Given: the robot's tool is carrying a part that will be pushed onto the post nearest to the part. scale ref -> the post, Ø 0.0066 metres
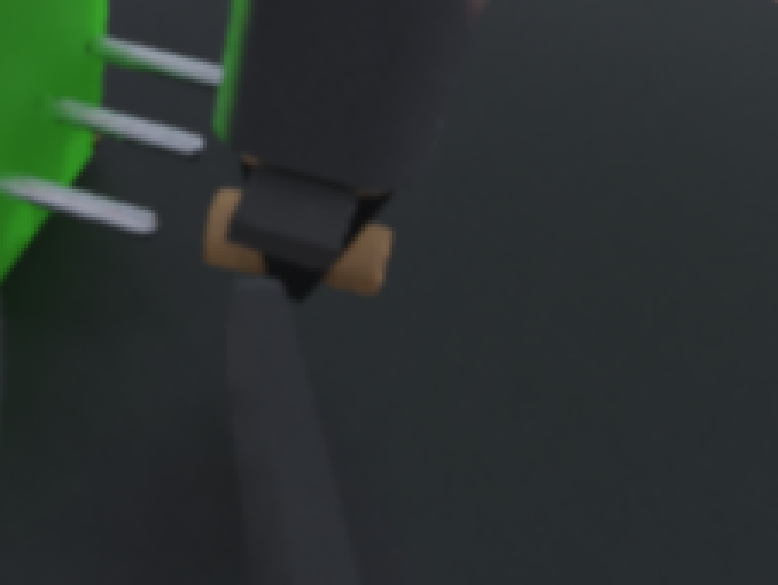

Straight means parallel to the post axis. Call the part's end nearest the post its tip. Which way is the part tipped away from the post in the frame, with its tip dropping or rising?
dropping

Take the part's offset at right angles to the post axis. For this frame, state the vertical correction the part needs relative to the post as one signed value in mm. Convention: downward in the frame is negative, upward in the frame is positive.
-4.8 mm

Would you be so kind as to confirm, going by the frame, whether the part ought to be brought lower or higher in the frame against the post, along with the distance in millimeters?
Lower, 4.8 mm

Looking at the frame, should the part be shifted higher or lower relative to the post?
Lower
